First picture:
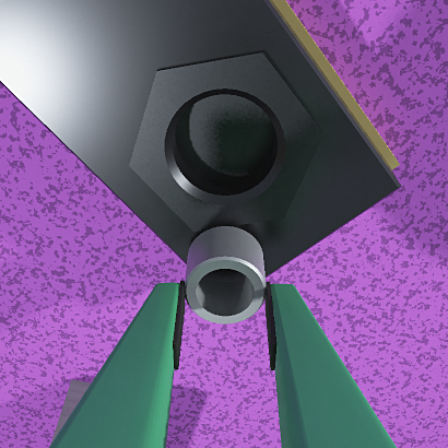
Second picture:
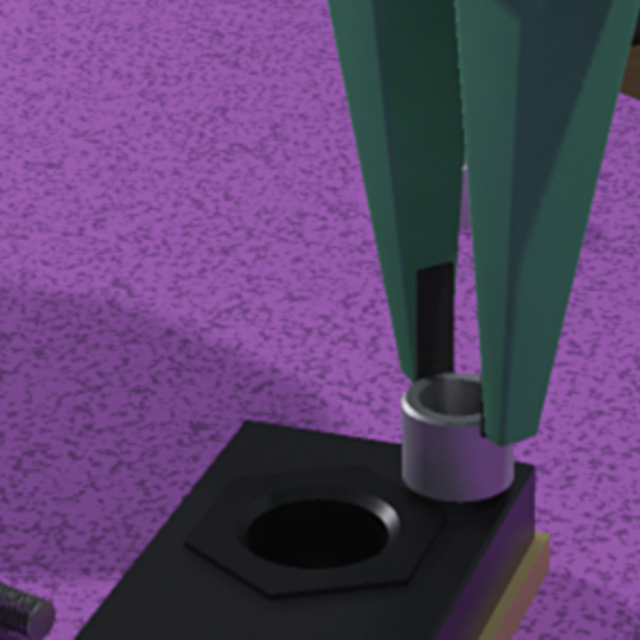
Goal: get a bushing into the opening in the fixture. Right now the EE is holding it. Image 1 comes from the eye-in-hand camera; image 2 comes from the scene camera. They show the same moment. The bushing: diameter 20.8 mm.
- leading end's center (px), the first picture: (225,259)
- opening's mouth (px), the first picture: (225,150)
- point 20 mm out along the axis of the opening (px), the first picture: (224,184)
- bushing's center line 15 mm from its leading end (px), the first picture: (225,290)
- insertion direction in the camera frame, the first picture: [0.00, -0.56, 0.83]
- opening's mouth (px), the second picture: (317,526)
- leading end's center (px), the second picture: (458,473)
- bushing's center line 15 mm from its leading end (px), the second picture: (457,402)
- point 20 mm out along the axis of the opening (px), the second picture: (315,429)
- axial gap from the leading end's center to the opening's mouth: 1.7 mm
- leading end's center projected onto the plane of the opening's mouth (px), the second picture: (458,481)
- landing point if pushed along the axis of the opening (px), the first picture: (225,256)
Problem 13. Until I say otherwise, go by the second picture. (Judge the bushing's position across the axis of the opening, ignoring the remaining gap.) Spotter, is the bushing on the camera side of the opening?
No
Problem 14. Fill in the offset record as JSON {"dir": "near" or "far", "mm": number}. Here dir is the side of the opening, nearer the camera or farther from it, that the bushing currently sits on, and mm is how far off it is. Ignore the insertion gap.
{"dir": "far", "mm": 16.2}
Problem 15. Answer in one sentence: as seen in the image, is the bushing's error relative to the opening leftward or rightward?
Its error is rightward.
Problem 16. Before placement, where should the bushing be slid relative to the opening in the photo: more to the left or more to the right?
It should be slid more to the left.
